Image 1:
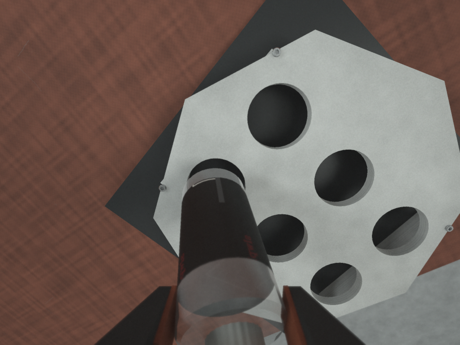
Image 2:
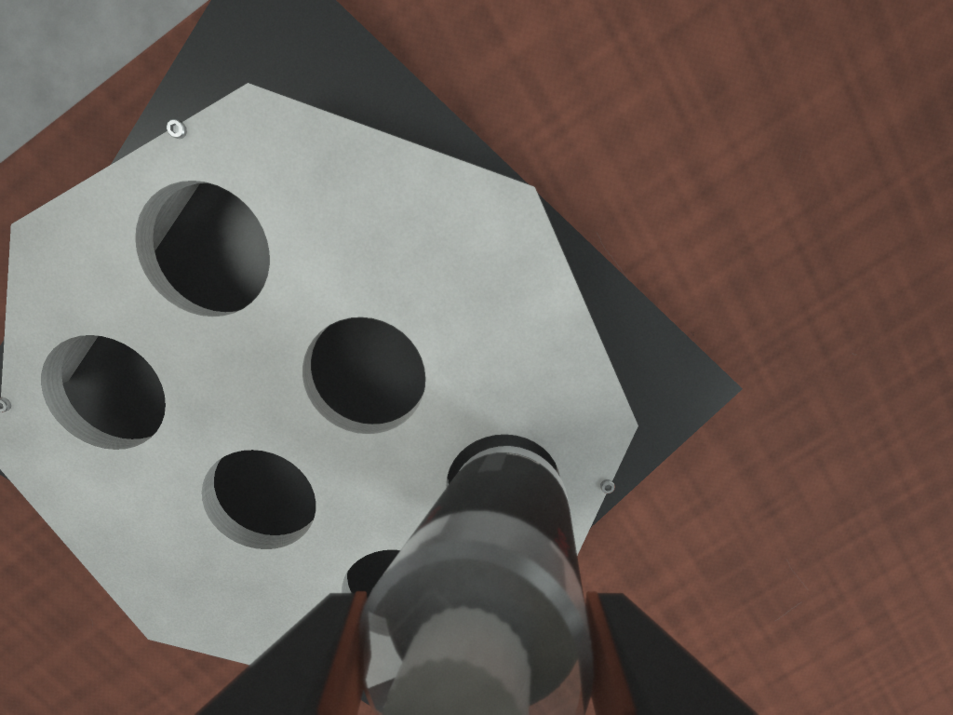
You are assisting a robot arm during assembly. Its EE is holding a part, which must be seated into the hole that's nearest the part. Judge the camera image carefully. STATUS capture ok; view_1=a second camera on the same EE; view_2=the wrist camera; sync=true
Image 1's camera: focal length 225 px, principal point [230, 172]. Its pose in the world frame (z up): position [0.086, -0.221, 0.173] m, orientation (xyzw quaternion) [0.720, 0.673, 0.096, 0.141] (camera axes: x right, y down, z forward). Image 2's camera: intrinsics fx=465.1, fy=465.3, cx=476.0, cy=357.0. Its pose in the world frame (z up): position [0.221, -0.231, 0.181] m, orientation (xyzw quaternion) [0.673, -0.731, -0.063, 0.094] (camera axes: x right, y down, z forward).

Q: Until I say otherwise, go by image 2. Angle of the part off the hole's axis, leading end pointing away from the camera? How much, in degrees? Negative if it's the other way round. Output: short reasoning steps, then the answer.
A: If it were straight, the part would be seen about 34° from end-on
It's seen about 18° from end-on
Its rear end leans 34 - 18 = 16° closer to the camera, so its leading end points farther from the camera
Final answer: 16
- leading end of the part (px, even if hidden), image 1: [213, 192]
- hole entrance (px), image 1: [216, 187]
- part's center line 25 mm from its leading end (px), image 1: [217, 221]
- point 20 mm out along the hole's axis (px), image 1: [214, 198]
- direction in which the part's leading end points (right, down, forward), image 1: [-0.15, -0.52, 0.84]
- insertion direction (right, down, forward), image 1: [0.00, -0.28, 0.96]
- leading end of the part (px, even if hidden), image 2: [508, 503]
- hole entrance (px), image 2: [503, 486]
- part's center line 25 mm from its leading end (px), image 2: [501, 533]
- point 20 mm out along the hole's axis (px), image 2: [507, 523]
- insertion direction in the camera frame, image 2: [0.00, -0.28, 0.96]
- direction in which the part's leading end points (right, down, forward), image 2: [0.15, -0.01, 0.99]
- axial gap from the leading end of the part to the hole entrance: 10.1 mm
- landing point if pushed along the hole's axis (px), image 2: [506, 486]
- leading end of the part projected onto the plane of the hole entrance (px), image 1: [214, 187]
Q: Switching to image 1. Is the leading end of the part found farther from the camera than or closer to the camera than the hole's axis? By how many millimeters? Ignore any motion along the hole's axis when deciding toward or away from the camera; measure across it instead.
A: 0.4 mm farther
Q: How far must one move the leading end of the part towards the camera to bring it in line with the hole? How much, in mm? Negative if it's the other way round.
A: 0.4
